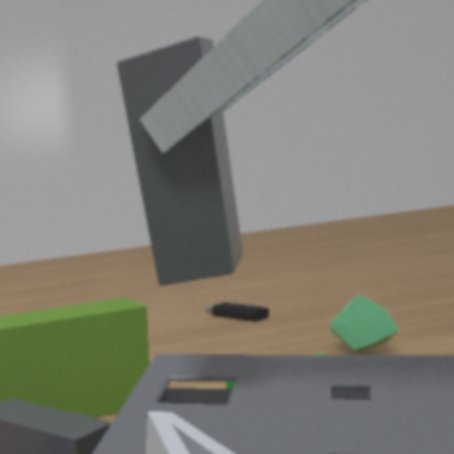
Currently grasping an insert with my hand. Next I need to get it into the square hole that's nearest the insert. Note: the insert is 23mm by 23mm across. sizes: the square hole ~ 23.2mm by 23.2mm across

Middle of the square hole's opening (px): [196, 389]
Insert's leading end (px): [202, 271]
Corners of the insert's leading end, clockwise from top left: [175, 269], [241, 257], [232, 273], [160, 286]
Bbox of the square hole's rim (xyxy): [156, 376, 235, 403]
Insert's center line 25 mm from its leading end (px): [188, 190]
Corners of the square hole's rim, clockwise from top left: [170, 376], [235, 377], [226, 403], [156, 401]
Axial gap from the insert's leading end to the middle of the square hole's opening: 41.2 mm
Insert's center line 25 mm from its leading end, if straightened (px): [199, 188]
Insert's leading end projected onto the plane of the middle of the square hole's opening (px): [205, 391]

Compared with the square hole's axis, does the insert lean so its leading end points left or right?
Right

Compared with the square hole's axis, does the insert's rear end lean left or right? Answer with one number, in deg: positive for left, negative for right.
7

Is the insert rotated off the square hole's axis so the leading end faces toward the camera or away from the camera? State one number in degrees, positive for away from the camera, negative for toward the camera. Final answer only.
-2
